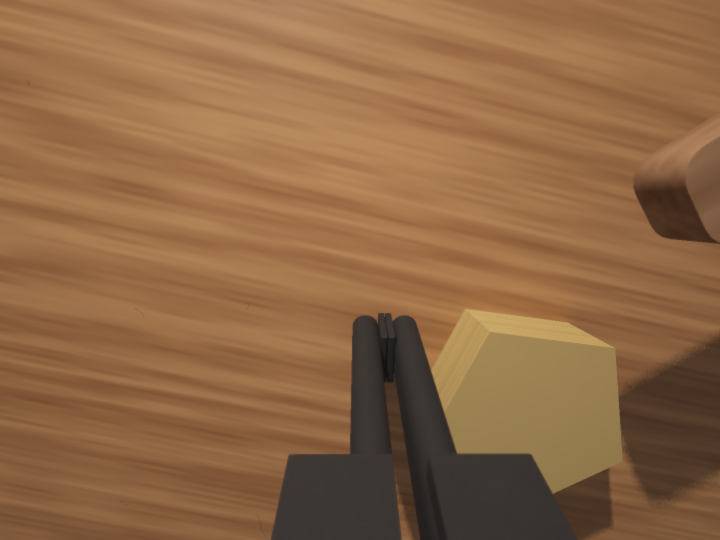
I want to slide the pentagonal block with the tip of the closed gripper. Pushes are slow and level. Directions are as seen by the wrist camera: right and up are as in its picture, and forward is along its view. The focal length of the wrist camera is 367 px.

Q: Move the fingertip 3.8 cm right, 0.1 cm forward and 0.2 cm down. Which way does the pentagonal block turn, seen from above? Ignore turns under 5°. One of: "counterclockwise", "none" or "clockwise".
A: clockwise

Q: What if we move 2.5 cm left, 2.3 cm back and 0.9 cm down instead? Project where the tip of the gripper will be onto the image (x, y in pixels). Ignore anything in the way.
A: (304, 376)

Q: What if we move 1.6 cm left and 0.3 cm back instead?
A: (338, 335)
